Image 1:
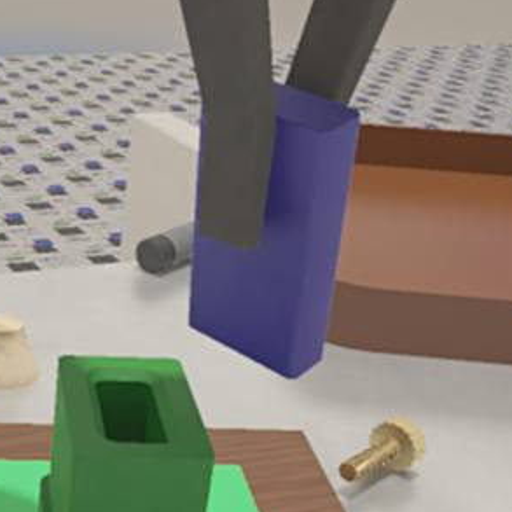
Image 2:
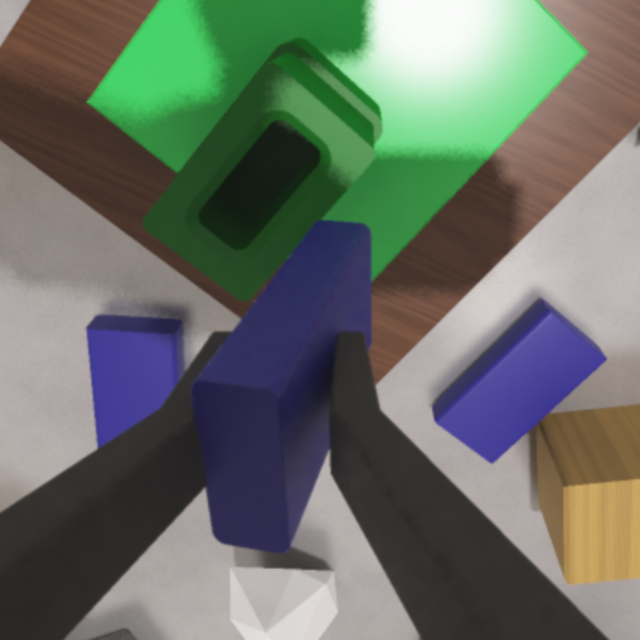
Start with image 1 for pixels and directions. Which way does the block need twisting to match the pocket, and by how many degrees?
Clockwise, 40.9°

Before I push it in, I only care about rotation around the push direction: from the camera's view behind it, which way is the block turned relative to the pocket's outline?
Counterclockwise

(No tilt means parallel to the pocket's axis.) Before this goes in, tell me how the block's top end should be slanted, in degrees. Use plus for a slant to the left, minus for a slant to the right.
-3.0°

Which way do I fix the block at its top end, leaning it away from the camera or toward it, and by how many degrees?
Away from the camera, 12.9°

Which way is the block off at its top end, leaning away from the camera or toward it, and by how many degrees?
Toward the camera, 12.9°

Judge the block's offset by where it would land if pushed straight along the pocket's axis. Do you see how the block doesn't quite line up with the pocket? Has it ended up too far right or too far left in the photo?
It's ended up too far right.

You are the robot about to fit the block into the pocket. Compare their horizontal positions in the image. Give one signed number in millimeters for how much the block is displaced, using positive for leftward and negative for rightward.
-21.0 mm

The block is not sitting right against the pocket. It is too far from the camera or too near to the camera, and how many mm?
Too far from the camera, by 5.1 mm.

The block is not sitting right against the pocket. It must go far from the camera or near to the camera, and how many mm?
Near to the camera, by 5.1 mm.
